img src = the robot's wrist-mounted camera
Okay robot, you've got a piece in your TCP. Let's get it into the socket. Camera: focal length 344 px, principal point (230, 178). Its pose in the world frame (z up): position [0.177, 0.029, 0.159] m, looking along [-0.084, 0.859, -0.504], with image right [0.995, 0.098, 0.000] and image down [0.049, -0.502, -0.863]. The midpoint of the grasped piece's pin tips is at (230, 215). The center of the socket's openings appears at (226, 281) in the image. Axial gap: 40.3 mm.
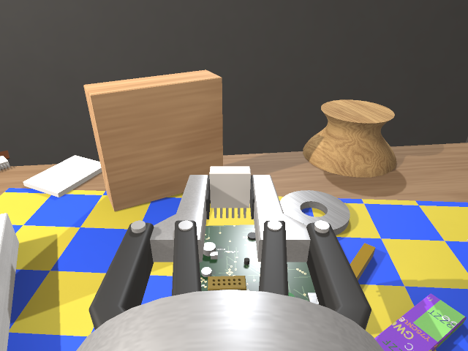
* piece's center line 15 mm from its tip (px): (230, 186)
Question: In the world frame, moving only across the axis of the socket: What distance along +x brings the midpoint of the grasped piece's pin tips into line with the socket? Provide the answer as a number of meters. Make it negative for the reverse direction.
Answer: -0.0016
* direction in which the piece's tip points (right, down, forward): [0.00, 0.86, 0.50]
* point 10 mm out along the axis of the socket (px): (226, 267)
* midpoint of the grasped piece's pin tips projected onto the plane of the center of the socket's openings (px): (230, 281)
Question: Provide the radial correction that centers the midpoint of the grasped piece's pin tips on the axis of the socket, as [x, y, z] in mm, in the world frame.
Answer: [-1.6, -0.2, 0.0]
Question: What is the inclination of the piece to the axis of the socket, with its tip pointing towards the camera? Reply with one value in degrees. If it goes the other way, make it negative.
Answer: 0
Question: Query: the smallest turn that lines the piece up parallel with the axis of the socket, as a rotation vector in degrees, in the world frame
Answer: [0, 0, 0]
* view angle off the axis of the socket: 43°
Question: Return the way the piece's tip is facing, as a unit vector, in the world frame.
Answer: [0.00, 0.00, -1.00]
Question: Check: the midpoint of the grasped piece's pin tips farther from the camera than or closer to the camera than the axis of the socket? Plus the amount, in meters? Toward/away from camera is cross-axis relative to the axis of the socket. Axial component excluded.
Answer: 0.0000 m
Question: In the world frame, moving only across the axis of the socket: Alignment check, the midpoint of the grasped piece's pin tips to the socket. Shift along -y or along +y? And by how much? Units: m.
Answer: 0.0002 m -y
